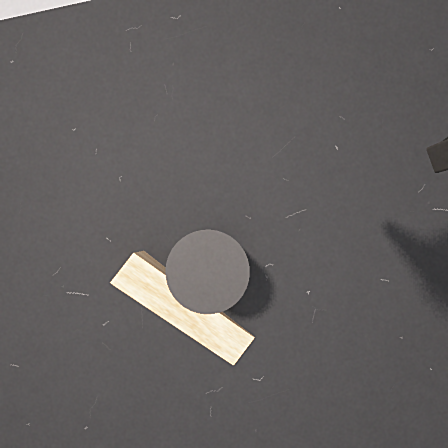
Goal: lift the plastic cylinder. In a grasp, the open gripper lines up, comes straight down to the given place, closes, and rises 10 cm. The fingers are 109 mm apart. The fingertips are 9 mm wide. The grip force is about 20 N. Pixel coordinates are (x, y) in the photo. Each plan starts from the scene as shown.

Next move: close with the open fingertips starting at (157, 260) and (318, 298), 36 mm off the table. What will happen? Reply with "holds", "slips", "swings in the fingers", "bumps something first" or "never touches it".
holds

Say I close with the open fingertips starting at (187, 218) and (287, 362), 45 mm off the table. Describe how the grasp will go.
It's held firmly, and lifts cleanly.

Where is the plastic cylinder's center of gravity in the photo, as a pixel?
(211, 263)

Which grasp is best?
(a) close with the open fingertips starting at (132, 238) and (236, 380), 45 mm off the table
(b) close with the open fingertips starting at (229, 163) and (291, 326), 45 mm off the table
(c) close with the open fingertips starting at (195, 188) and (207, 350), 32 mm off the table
(c)

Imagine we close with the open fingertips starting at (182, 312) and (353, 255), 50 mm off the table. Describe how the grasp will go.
A finger catches its edge, and pushes it aside.

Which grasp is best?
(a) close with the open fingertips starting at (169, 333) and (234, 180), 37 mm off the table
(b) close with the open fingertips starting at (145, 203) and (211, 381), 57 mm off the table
(a)

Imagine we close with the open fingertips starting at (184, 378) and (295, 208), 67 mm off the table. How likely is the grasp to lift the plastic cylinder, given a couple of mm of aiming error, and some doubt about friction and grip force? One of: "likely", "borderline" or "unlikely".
unlikely

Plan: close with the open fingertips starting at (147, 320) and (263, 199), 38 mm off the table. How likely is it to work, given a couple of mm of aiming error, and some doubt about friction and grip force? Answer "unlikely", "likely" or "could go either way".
likely
